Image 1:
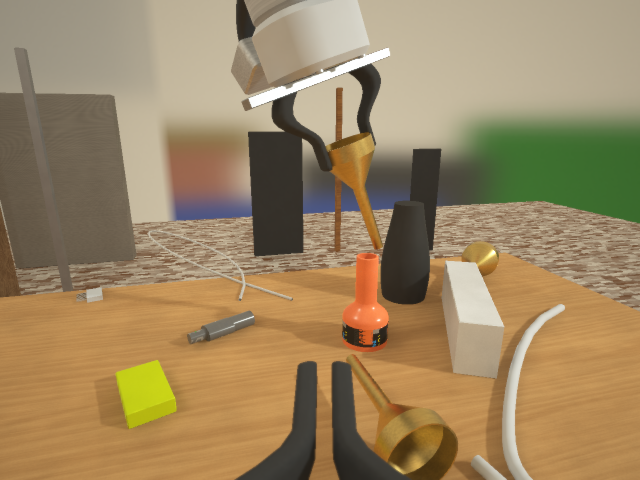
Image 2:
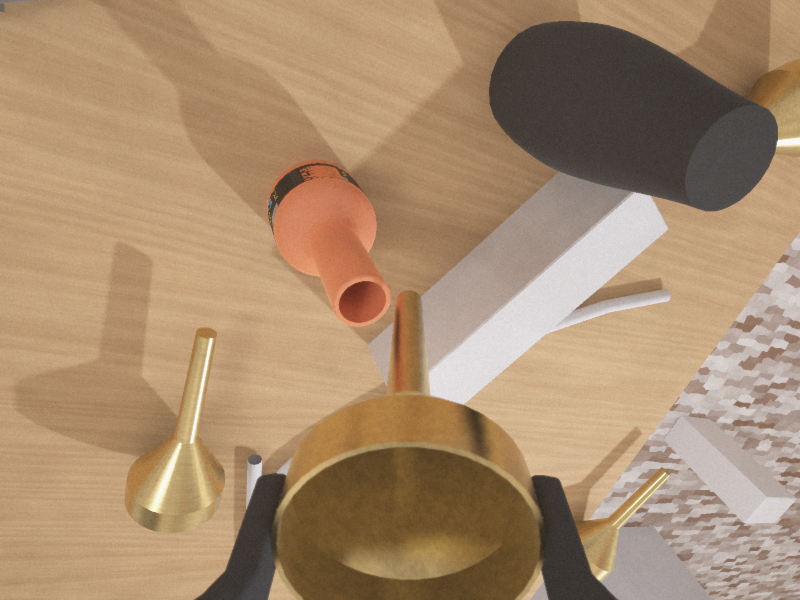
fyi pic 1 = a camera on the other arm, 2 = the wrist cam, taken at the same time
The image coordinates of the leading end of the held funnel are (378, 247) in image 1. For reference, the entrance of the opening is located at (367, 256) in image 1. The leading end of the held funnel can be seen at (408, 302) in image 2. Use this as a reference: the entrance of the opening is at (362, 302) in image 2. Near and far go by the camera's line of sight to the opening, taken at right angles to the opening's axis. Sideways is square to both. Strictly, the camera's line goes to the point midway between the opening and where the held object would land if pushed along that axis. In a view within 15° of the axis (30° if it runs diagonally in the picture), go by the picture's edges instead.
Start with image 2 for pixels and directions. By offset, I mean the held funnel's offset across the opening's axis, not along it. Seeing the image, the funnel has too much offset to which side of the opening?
The right

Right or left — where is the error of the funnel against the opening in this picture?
Right

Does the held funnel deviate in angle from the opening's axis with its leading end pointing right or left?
right

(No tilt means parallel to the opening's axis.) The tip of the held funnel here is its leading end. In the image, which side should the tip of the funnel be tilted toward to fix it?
Left

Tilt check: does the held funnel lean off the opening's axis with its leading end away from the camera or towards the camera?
away

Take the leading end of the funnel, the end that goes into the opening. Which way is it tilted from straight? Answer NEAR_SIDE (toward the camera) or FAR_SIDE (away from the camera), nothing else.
FAR_SIDE

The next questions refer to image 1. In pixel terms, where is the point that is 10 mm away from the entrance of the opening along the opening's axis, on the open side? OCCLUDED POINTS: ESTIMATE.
(367, 242)

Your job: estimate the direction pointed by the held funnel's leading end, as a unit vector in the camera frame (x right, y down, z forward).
[0.34, 0.88, 0.34]

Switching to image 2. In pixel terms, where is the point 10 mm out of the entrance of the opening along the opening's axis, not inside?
(372, 322)

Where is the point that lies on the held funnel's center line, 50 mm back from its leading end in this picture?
(408, 416)

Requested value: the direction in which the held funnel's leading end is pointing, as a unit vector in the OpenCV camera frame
[0.01, -0.41, 0.91]

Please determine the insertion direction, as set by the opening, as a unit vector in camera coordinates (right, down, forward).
[-0.31, -0.51, 0.80]

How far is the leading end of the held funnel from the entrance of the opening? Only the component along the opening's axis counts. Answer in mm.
4 mm

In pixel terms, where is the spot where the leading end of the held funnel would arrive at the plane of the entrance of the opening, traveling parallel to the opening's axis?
(403, 293)

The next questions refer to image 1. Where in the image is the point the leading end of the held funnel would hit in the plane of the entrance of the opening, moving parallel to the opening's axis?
(378, 252)
